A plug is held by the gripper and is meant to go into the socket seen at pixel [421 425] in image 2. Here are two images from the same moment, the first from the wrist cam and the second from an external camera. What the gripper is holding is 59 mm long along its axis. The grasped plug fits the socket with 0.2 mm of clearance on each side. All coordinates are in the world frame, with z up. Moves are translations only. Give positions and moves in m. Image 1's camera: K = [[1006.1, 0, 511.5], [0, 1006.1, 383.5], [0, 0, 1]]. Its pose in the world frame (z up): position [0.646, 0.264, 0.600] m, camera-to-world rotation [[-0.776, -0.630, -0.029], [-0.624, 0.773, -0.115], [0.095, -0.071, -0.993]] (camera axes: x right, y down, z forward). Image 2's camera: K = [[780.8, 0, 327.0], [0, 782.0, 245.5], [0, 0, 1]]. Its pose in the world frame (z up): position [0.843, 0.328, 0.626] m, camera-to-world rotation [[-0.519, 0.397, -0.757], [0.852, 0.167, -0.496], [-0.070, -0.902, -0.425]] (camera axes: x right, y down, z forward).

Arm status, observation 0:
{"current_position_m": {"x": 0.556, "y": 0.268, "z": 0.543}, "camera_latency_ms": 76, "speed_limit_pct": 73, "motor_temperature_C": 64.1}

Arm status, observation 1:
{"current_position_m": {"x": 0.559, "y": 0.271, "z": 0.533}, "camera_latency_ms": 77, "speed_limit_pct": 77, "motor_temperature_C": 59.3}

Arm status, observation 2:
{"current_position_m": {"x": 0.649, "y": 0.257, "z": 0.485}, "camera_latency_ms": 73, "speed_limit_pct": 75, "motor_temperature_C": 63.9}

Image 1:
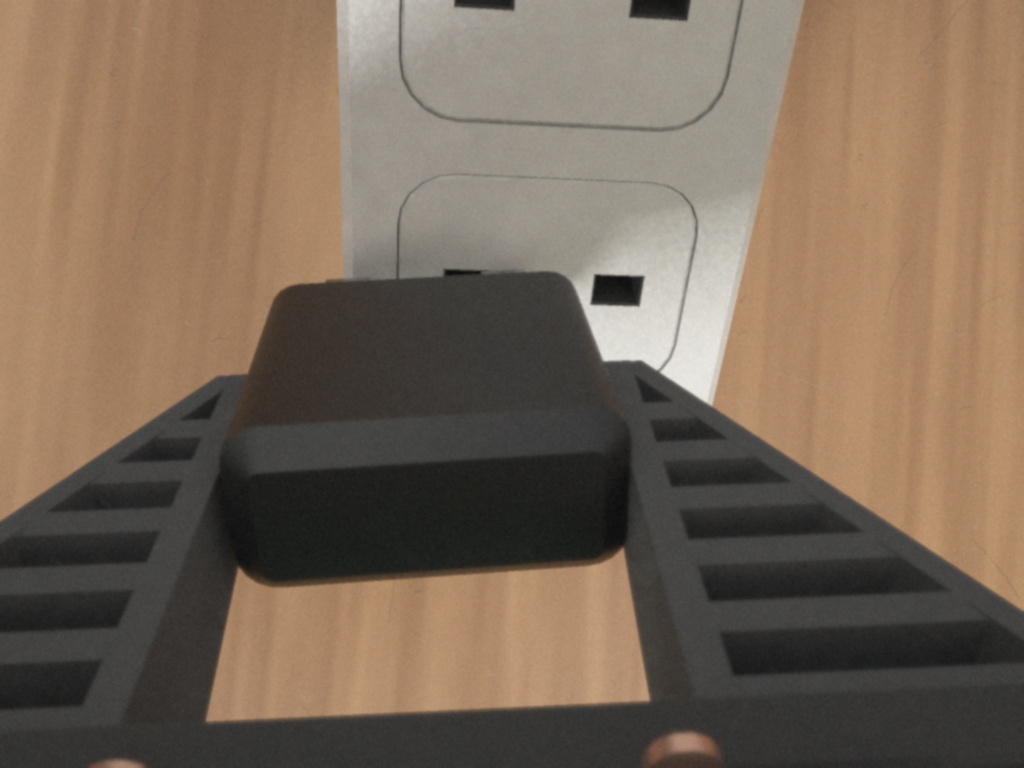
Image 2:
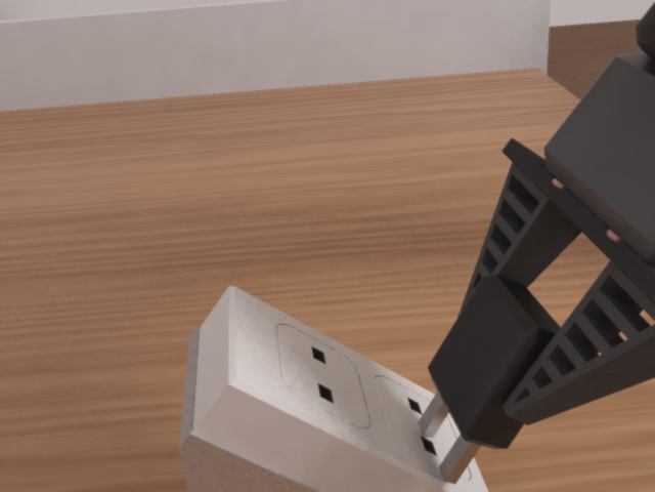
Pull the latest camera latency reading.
73 ms

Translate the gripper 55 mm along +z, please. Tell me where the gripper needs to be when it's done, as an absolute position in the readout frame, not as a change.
{"x": 0.649, "y": 0.257, "z": 0.540}

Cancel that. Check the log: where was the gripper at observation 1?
{"x": 0.559, "y": 0.271, "z": 0.533}

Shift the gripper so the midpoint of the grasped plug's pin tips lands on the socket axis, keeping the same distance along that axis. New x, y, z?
{"x": 0.635, "y": 0.247, "z": 0.485}
